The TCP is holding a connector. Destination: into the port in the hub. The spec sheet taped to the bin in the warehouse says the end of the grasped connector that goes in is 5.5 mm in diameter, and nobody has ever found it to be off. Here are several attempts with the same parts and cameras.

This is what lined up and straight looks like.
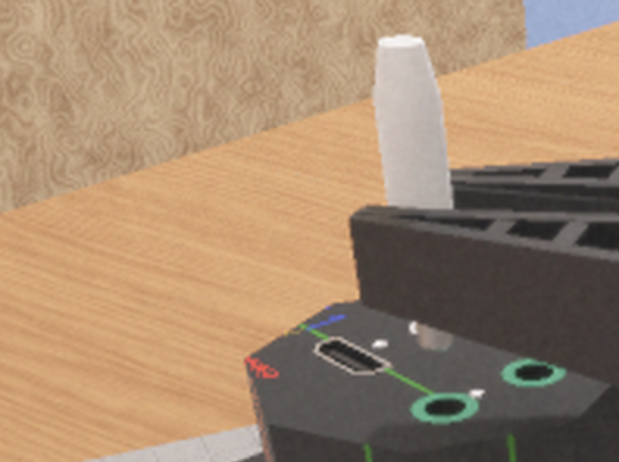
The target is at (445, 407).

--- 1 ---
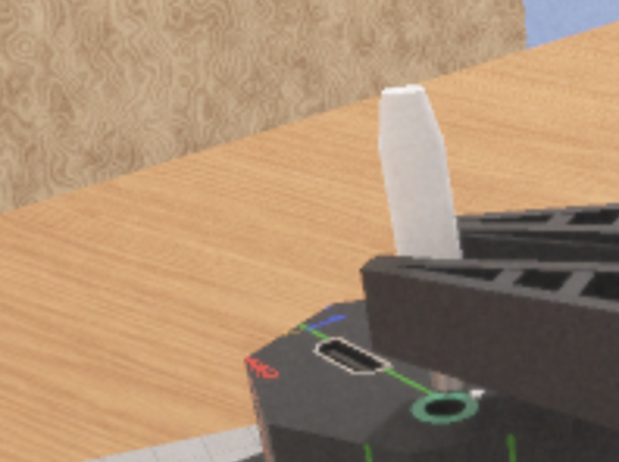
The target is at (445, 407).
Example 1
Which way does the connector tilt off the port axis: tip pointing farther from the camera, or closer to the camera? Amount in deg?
Closer, 7 deg
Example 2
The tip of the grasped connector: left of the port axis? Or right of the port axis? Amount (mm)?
Right, 1 mm
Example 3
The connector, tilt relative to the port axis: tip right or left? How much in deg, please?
Right, 2 deg

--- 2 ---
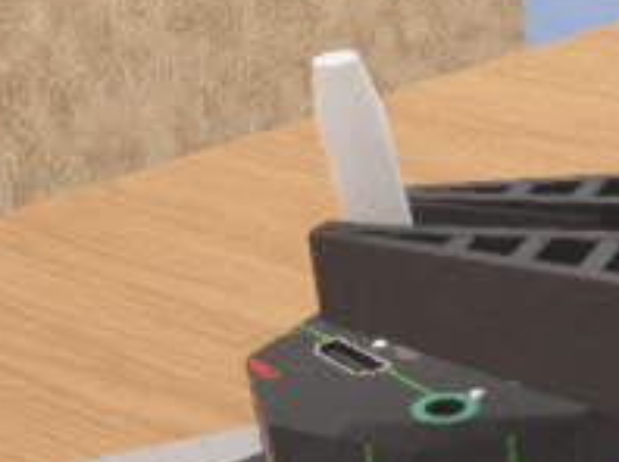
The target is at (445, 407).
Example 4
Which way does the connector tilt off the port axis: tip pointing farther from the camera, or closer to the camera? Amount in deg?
Farther, 2 deg
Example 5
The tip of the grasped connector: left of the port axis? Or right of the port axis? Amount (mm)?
Left, 3 mm
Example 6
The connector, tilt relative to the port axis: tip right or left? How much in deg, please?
Right, 7 deg

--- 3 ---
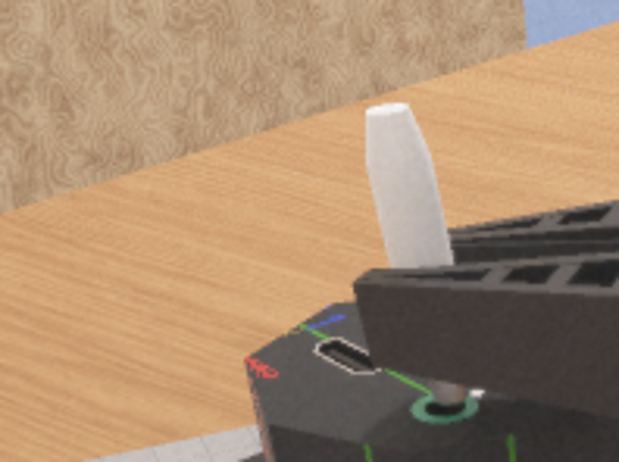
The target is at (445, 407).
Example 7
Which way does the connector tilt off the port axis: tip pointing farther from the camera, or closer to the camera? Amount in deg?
Closer, 4 deg
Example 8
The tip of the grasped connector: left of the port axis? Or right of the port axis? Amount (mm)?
Right, 1 mm
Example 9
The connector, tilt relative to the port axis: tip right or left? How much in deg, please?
Right, 5 deg

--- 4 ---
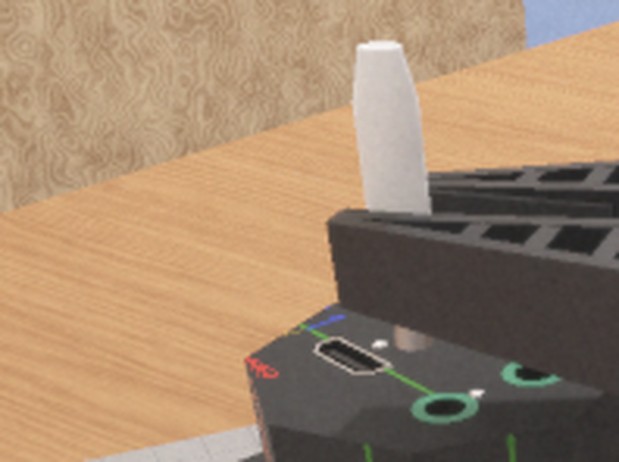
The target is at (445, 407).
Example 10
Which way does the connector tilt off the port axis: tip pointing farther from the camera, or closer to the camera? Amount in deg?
Closer, 3 deg
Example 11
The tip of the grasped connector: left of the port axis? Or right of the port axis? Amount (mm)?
Left, 3 mm
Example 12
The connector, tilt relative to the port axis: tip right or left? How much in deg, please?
Left, 1 deg

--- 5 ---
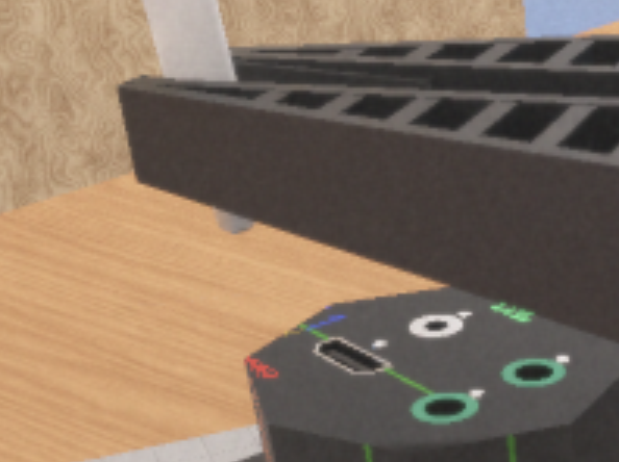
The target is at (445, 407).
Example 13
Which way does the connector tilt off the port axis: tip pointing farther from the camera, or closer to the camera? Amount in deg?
Farther, 6 deg
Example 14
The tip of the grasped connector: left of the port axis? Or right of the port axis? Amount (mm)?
Left, 25 mm
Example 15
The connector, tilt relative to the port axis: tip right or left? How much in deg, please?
Right, 3 deg

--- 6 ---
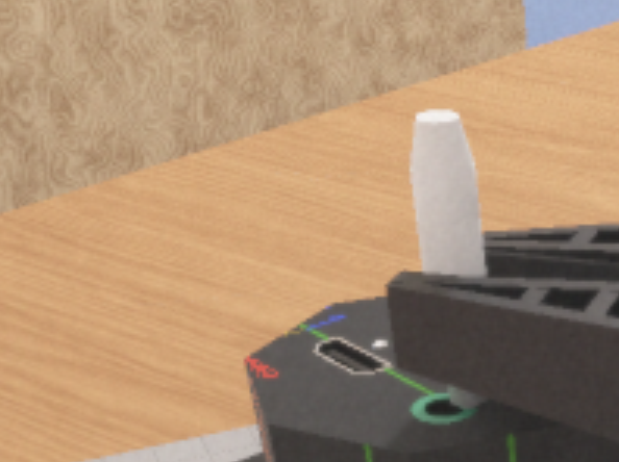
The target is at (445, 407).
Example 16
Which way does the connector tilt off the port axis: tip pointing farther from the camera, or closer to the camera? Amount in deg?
0 deg
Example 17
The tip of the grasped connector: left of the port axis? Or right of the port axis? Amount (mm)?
Right, 4 mm
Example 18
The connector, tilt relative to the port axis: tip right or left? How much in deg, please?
0 deg

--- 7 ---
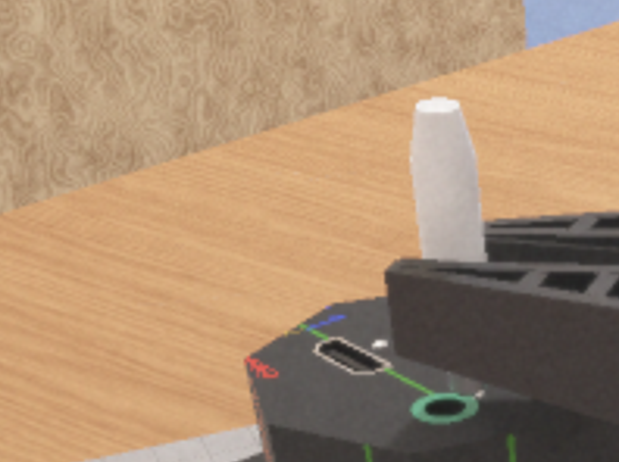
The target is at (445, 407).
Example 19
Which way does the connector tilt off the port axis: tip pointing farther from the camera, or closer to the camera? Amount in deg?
Farther, 3 deg
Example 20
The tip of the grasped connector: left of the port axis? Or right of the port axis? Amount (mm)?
Right, 4 mm
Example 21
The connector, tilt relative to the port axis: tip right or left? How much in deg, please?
0 deg
